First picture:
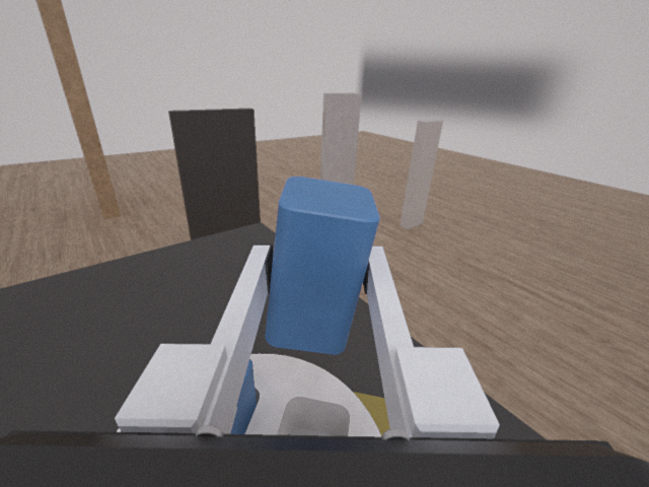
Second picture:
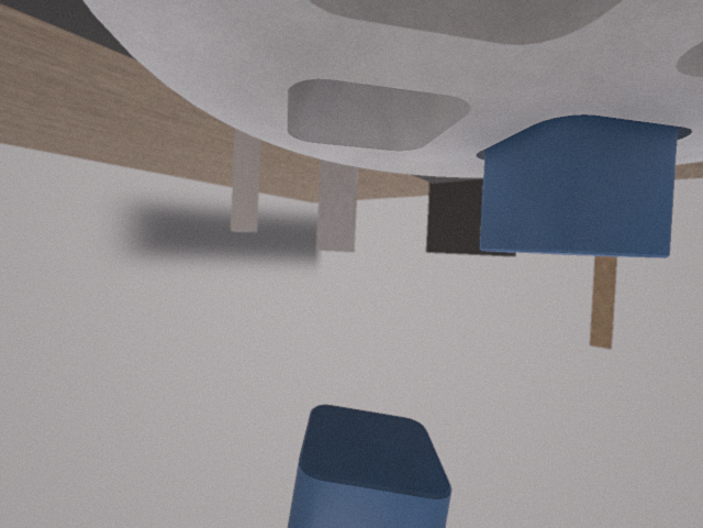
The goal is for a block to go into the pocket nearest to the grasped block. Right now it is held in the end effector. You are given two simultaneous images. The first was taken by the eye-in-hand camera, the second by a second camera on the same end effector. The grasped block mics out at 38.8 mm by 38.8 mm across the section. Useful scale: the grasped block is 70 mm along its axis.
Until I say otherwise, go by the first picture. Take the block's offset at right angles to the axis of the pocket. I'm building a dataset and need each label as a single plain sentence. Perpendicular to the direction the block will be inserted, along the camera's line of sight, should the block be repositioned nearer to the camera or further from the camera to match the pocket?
It should be repositioned nearer to the camera.
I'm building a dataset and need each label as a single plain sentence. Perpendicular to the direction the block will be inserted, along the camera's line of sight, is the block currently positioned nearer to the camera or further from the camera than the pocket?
It is positioned further from the camera.
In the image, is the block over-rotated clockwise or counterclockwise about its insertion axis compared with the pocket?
counterclockwise
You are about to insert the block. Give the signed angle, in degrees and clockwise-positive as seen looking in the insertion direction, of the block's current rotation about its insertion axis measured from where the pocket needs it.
-10°
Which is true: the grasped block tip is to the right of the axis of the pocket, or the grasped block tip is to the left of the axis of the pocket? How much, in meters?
left, 0.0054 m
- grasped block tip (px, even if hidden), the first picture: (307, 322)
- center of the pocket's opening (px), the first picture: (313, 431)
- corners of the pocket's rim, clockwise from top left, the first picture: (289, 394), (351, 407), (342, 479), (268, 460)
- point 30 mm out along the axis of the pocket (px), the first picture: (314, 401)
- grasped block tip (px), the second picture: (371, 440)
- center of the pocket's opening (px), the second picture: (368, 124)
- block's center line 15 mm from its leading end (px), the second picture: (363, 492)
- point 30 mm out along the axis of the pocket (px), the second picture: (363, 232)
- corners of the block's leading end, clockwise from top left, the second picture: (314, 402), (421, 419), (455, 498), (298, 471)
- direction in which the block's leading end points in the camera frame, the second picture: [0.16, -0.99, -0.01]
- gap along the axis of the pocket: 0.0898 m
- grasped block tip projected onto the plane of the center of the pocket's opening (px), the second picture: (387, 127)
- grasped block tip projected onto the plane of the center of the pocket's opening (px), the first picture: (304, 427)
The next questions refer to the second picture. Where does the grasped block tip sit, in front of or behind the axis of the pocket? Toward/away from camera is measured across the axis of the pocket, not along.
behind
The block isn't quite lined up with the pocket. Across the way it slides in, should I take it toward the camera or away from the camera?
toward
